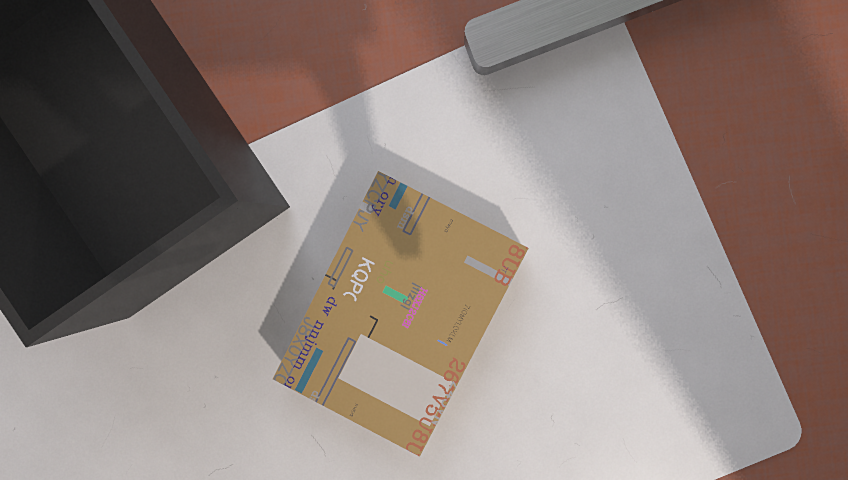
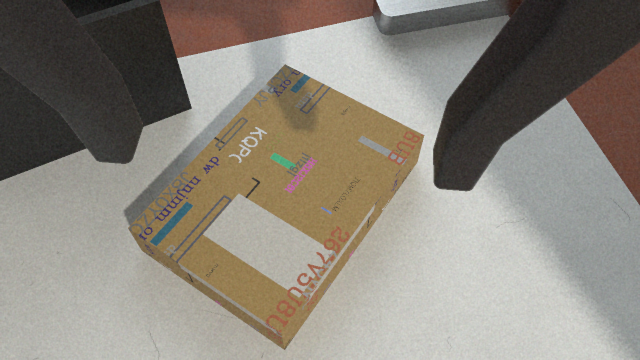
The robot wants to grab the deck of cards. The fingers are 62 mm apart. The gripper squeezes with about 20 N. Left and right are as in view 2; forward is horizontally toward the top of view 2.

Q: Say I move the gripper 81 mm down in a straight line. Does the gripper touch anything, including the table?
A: Yes.
